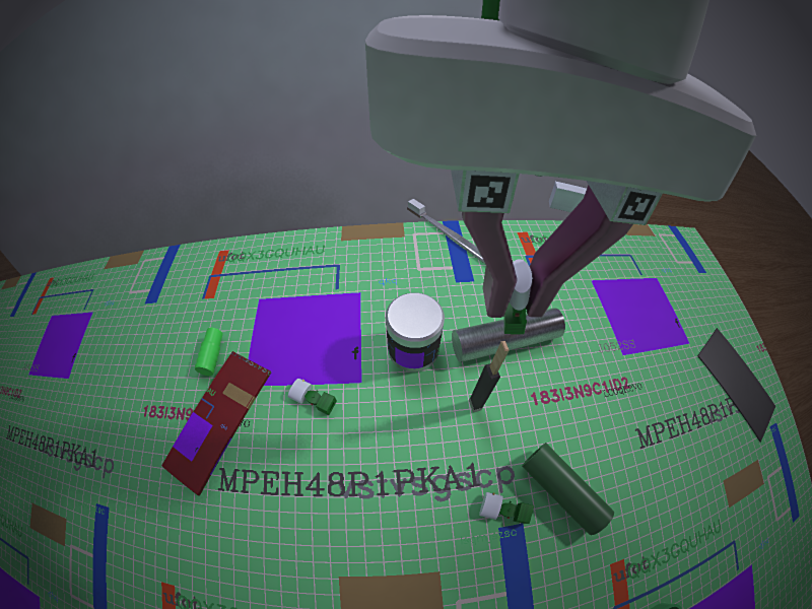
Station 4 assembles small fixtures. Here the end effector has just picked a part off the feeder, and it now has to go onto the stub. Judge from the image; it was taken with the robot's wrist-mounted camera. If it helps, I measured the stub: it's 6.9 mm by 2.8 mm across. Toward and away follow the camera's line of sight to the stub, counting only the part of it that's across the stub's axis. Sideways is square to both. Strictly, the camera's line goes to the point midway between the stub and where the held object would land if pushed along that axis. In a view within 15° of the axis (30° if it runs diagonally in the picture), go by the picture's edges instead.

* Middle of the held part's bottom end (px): (513, 322)
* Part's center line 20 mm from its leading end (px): (517, 300)
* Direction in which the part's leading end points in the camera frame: [0.17, 0.58, 0.80]
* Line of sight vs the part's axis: 33 degrees
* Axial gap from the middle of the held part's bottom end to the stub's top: 26 mm
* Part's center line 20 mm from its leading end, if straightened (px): (523, 300)
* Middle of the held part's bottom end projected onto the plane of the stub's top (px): (502, 346)
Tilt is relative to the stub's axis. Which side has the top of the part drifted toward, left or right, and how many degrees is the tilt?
Left, 9°
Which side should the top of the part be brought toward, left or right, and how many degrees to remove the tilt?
Right, 9°
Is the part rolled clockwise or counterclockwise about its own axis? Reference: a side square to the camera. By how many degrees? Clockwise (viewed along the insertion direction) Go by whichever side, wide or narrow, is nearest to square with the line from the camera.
9 degrees counterclockwise
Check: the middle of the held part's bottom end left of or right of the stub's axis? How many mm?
1 mm left
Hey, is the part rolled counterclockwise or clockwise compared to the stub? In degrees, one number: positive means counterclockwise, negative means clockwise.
-22
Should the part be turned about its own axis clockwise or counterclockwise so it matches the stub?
Counterclockwise
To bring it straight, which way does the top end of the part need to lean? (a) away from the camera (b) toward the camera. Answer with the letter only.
a
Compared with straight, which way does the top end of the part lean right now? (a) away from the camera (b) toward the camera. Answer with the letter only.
b
